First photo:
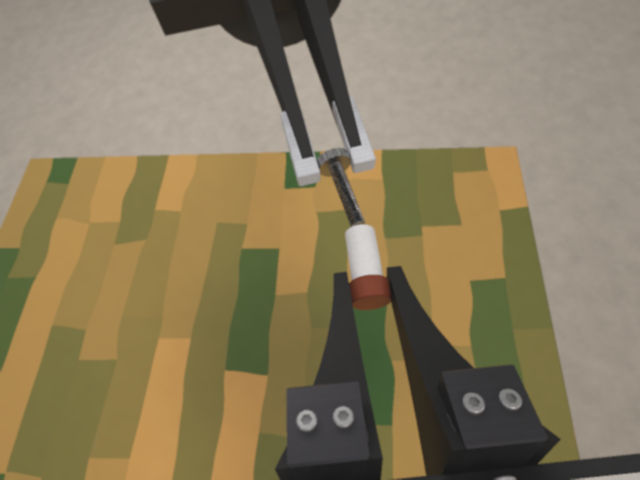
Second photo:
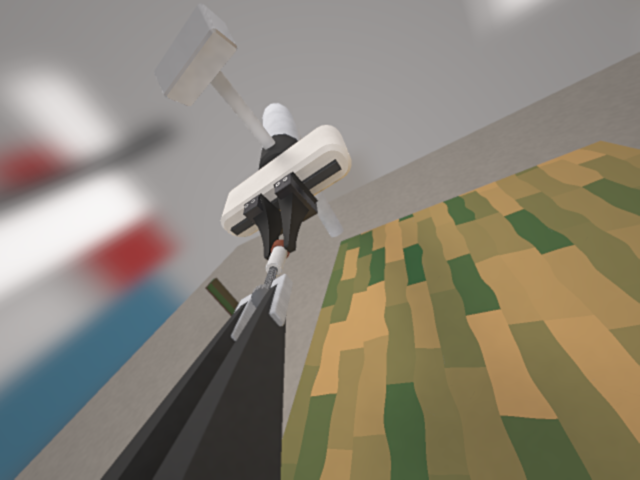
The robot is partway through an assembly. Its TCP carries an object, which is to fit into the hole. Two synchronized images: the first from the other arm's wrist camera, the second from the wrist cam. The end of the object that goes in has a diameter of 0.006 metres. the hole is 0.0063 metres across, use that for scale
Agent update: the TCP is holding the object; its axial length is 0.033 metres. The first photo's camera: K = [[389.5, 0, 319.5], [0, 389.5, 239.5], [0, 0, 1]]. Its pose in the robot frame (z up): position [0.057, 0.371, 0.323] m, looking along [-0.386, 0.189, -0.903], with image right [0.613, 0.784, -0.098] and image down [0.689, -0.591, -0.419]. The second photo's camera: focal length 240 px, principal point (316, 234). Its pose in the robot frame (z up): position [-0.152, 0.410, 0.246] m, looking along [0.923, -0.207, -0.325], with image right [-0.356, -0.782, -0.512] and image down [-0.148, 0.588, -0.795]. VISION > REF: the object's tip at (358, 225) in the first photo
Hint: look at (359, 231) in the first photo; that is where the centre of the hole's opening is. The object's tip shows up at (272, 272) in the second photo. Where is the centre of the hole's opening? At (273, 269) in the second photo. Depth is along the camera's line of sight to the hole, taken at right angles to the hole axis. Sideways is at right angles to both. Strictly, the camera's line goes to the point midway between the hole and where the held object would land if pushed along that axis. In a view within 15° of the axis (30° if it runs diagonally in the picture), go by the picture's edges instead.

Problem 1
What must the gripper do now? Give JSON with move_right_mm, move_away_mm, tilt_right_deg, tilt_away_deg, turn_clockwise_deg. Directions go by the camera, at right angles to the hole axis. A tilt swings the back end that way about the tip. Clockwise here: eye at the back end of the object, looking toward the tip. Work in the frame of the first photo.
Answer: {"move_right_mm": 0.0, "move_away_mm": 0.1, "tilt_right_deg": 11, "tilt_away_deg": 8, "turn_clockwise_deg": 0}
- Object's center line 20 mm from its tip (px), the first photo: (341, 183)
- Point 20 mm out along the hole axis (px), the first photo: (352, 189)
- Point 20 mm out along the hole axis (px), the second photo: (265, 290)
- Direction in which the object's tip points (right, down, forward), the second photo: [-0.03, -0.30, 0.95]
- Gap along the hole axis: 2.7 mm
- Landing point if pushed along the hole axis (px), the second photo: (273, 269)
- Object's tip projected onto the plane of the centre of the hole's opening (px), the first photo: (359, 231)

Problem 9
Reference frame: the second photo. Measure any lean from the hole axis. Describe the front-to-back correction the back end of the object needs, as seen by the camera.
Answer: Leaning away from the camera
